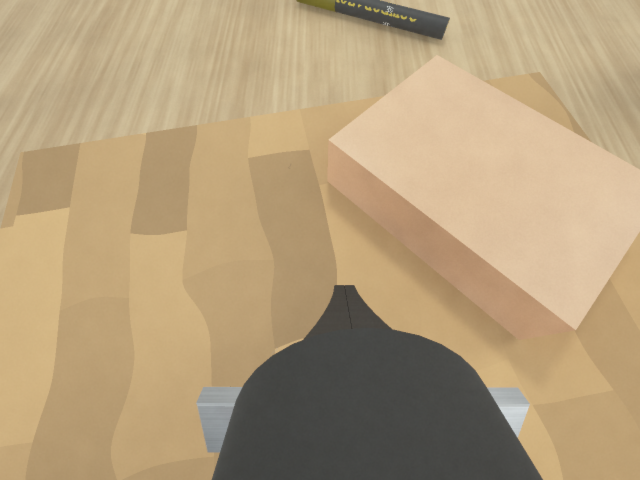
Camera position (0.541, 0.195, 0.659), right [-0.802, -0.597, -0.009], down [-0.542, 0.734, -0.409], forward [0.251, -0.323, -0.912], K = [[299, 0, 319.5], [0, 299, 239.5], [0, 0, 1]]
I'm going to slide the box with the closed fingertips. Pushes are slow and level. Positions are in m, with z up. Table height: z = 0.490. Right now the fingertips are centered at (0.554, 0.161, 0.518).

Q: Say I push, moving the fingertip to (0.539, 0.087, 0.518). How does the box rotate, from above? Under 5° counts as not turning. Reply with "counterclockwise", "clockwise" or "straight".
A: straight
